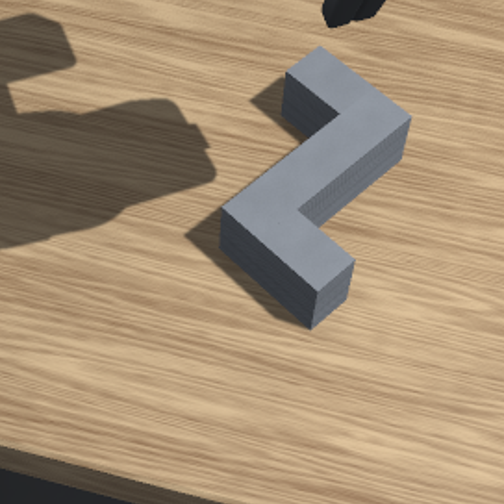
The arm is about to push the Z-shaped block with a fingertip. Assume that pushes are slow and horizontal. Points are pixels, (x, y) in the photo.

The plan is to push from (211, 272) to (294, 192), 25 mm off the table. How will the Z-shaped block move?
It slides along with almost no turn.
